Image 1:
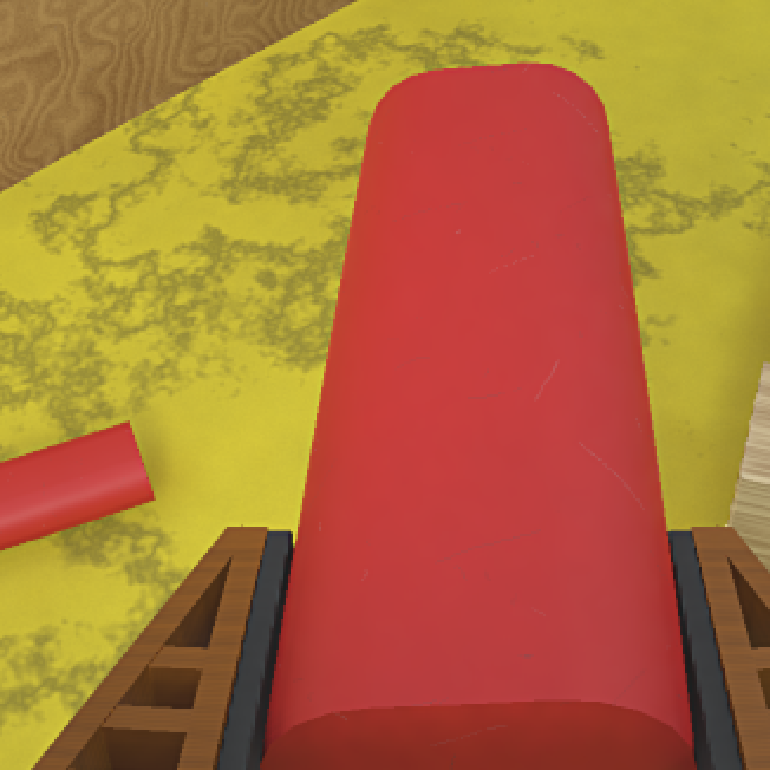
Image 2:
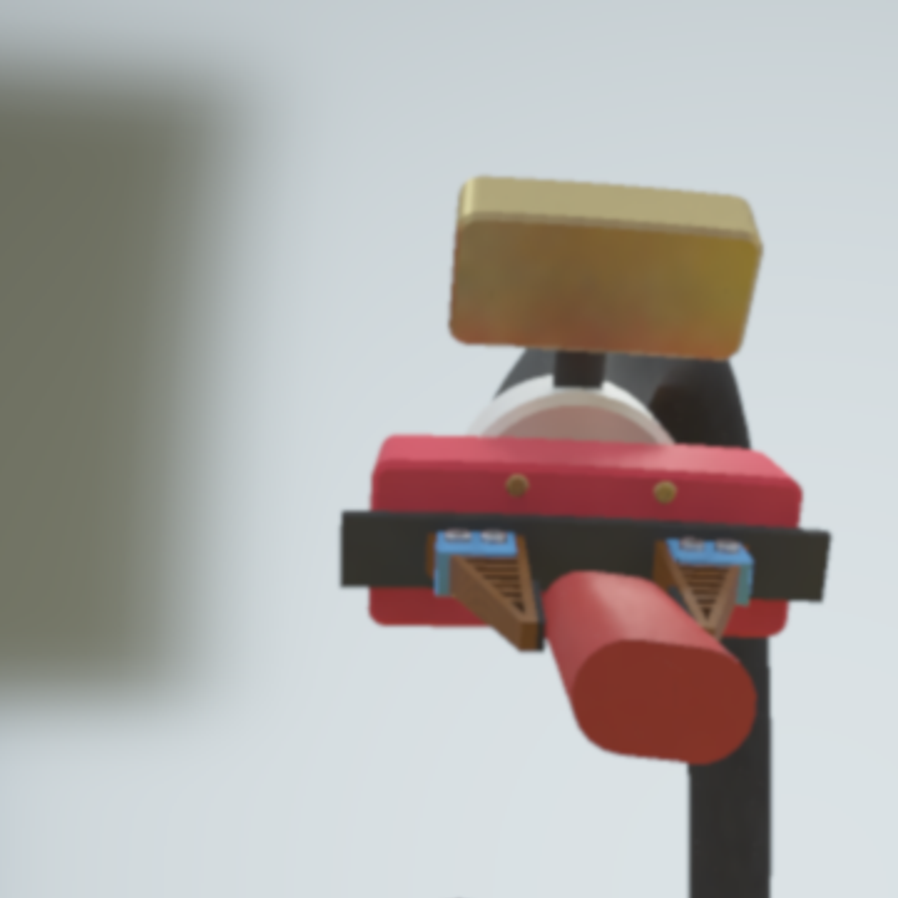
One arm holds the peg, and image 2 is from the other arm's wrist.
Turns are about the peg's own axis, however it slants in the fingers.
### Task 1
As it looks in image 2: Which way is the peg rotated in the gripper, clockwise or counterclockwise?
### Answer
Clockwise
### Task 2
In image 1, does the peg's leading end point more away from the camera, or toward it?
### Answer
Away
